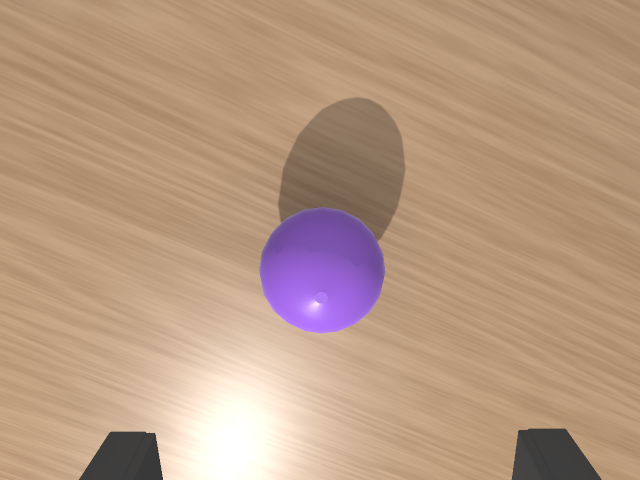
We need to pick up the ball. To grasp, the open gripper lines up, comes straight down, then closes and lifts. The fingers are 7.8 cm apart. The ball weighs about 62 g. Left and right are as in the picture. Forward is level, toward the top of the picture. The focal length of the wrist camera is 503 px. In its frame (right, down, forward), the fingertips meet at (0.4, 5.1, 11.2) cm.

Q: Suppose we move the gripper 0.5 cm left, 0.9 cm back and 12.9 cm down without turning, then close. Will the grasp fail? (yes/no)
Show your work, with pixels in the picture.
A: Open fingertips: (238, 273) and (404, 270)
Their height above the table: 2.8 cm
Way in: clear.
The fingers overlap it by 3.0 cm from their tips.
Width at the pads: 5.8 cm
Once gripped, the pads press on it head-on.
Weight: about 62 g
Center of mass: (322, 269), 0.1 cm horizontally from the middle of where it's gripped
The pads can hold that.
Answer: no

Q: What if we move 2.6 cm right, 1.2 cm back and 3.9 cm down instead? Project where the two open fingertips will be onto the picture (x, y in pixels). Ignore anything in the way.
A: (291, 403) and (549, 401)
